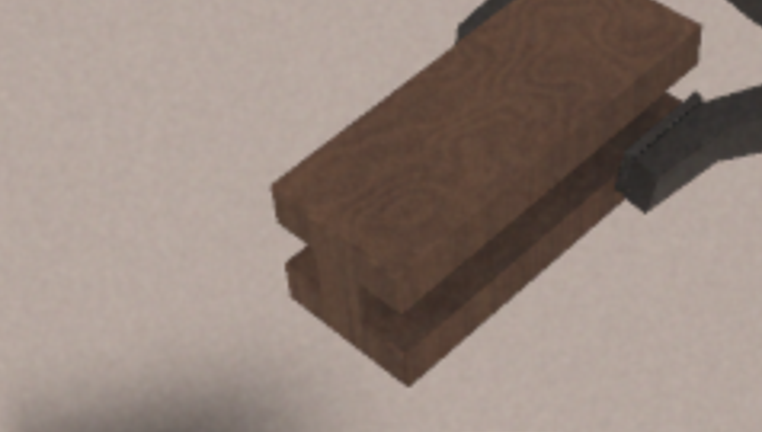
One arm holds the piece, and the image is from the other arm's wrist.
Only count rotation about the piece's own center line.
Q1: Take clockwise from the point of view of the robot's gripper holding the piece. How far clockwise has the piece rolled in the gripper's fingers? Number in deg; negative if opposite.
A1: 10
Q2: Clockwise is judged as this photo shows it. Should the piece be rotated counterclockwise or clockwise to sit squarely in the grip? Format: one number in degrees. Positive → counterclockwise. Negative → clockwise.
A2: -10
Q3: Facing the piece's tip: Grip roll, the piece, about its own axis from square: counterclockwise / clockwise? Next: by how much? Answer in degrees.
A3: counterclockwise, 10°
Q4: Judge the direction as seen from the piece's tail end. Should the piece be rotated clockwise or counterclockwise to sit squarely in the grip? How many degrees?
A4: counterclockwise, 10°
